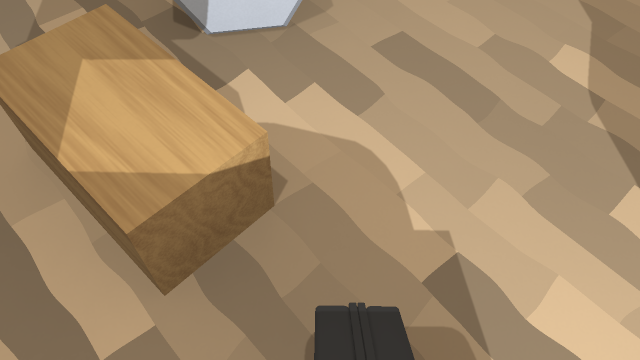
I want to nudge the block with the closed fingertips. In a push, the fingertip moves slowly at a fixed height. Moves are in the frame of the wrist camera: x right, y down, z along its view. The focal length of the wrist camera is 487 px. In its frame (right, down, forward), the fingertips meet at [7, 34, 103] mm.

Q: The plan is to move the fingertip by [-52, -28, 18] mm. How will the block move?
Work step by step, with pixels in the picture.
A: The push goes from [354, 341] to [142, 205].
In the picture, it goes mostly left.
The center of mass is at [133, 141]. Projected to the push's height, it's at [136, 146].
The push's line passes below the center of mass.
Pushing left, below the center of mass, turns it clockwise.
Answer: It slides, and turns clockwise by about 15° (seen from above).

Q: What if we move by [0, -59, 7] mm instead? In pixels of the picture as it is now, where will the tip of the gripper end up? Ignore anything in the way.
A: [352, 71]

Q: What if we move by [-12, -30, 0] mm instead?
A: [299, 201]

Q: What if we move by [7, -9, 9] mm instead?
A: [382, 290]

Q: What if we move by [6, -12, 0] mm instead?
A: [385, 284]
